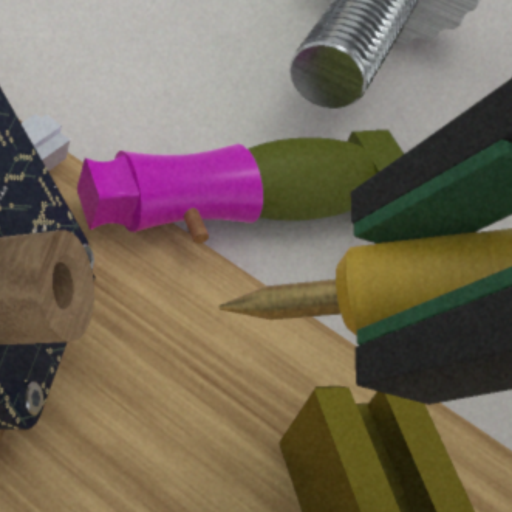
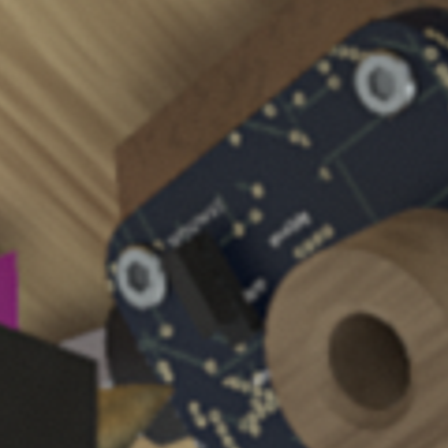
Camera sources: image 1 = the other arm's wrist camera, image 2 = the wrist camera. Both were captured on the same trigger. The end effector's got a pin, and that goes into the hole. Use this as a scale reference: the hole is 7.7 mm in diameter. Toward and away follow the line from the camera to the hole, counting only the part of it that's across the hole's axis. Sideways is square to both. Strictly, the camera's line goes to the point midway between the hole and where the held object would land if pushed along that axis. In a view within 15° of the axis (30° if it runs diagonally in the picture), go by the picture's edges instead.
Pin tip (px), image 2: (168, 389)
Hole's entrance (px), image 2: (361, 365)
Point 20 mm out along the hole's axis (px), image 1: (180, 276)
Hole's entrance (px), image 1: (67, 285)
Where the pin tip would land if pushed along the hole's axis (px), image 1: (76, 316)
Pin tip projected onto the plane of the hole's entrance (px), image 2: (345, 294)
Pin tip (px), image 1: (219, 307)
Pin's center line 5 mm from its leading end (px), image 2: (125, 412)
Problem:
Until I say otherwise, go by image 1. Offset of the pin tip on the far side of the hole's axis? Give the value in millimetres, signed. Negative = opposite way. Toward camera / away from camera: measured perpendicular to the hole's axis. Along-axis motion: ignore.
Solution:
+2.1
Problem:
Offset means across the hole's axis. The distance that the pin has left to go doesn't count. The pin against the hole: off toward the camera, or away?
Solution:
away
